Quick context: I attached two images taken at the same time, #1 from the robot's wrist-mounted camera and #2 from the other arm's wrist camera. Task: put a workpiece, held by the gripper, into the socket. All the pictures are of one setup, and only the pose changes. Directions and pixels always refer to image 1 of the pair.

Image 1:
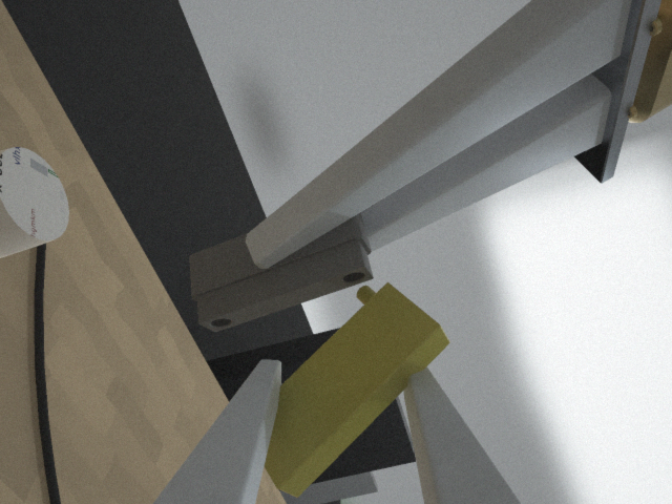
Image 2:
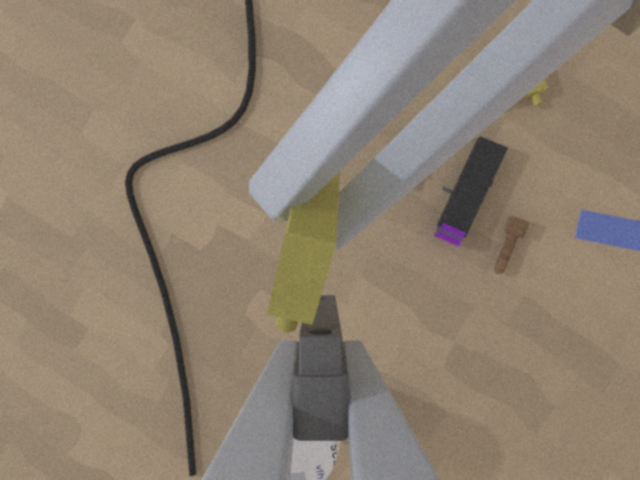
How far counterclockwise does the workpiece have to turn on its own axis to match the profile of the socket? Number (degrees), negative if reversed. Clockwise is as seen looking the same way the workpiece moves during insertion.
0
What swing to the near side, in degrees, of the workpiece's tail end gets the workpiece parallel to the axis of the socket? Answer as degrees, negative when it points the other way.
-24
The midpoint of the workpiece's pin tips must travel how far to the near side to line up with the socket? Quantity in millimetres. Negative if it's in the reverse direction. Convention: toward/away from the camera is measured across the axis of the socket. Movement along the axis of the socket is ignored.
+6
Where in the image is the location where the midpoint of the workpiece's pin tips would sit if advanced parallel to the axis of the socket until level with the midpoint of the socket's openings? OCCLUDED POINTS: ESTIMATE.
(302, 305)
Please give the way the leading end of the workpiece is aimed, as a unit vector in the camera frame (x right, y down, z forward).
[-0.55, -0.46, 0.70]

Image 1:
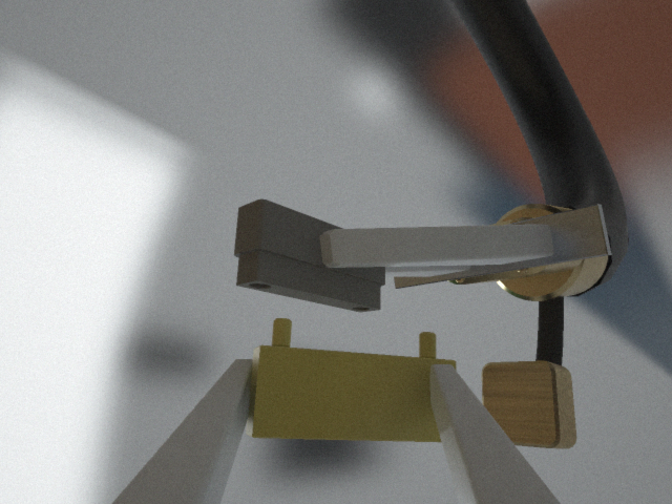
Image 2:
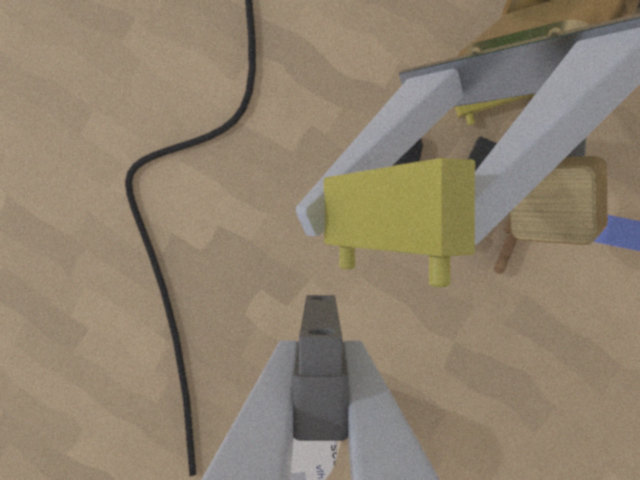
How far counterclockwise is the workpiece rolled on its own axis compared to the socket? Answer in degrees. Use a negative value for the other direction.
+27
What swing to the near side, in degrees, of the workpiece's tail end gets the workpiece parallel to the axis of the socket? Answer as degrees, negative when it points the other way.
0
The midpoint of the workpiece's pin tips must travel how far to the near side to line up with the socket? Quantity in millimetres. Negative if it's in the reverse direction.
-14
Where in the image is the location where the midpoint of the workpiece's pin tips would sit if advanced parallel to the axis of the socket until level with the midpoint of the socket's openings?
(359, 291)
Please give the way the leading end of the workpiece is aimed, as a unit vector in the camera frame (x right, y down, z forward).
[0.05, -0.96, 0.29]

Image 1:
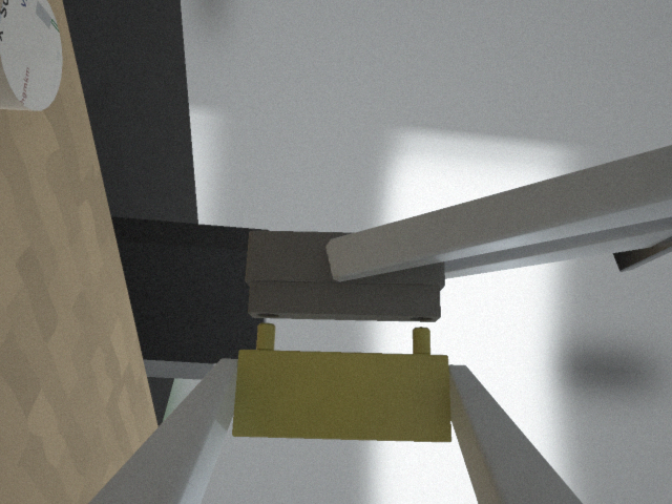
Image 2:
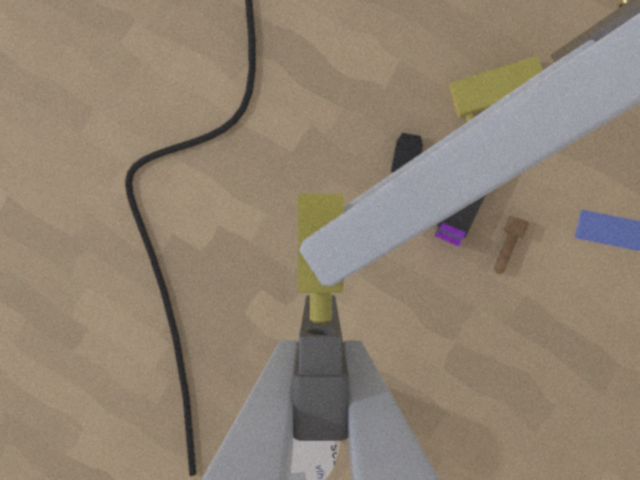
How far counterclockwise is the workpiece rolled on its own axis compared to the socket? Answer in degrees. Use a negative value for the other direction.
0
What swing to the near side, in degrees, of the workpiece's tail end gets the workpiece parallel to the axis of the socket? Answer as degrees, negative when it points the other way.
0
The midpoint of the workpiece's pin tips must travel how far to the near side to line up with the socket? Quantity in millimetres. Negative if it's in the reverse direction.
0
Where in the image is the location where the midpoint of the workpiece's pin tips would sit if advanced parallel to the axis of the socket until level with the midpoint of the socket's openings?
(344, 317)
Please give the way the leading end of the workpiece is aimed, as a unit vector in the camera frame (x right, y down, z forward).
[0.03, -0.95, 0.30]

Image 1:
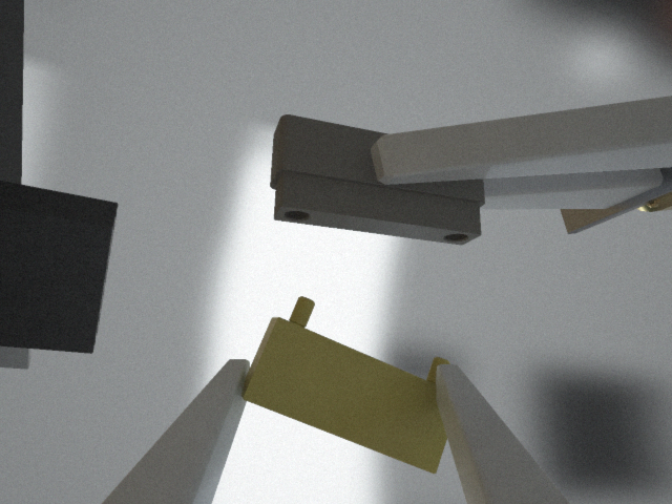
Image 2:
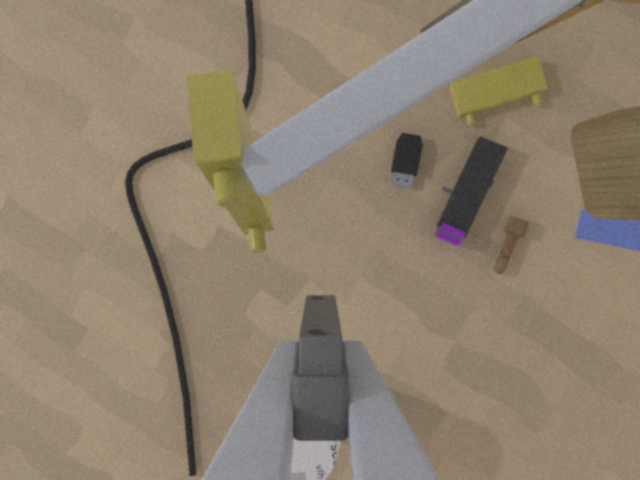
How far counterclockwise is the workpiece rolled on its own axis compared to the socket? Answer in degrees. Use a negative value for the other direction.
0
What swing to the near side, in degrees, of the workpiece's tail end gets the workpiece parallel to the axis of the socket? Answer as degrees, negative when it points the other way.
+1
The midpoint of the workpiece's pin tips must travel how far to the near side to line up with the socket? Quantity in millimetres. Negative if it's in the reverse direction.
+22
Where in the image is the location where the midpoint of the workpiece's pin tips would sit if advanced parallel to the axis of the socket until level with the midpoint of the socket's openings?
(377, 251)
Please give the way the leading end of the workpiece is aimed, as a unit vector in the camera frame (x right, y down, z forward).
[0.37, -0.90, 0.23]

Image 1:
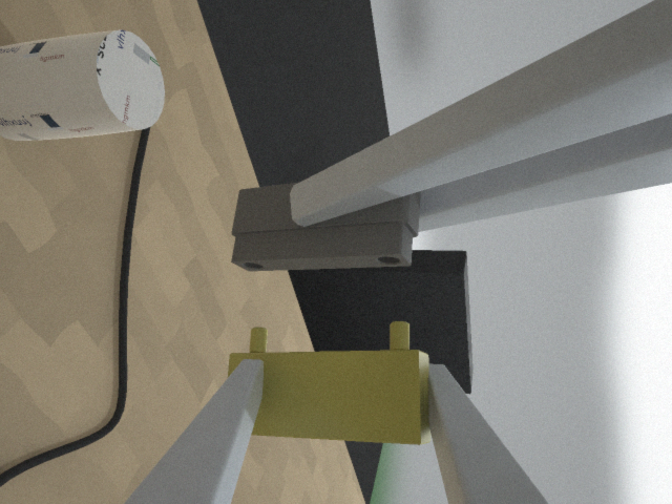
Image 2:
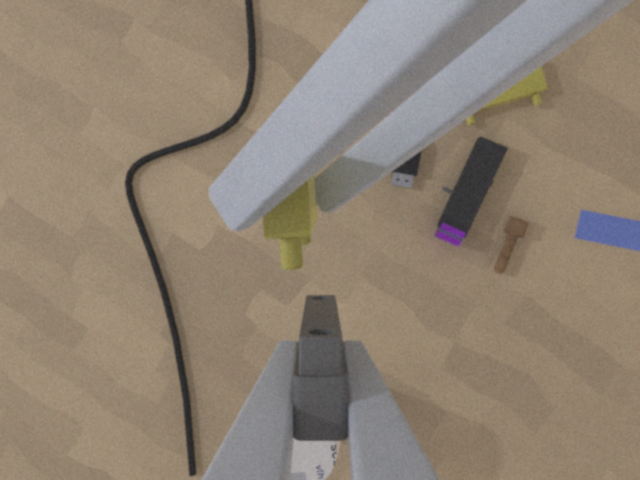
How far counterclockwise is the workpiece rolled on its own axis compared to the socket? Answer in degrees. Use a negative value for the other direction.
-1
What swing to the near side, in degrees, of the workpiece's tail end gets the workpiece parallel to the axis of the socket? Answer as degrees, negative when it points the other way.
+1
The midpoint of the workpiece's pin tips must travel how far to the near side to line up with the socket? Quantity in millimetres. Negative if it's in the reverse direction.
+4
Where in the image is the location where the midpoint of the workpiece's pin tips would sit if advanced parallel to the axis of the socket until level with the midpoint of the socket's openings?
(331, 269)
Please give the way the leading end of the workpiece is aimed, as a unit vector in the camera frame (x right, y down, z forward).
[0.03, -0.95, 0.30]
